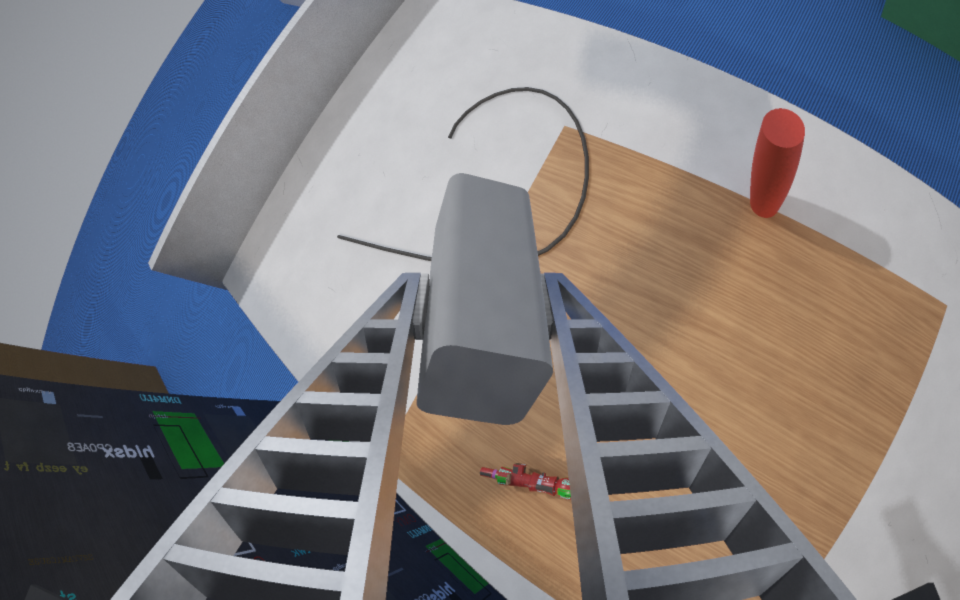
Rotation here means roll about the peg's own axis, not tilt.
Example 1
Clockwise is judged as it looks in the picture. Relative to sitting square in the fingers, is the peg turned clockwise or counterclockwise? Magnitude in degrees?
15.9° clockwise
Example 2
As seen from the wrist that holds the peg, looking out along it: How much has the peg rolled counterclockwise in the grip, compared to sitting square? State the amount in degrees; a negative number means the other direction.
-15.9
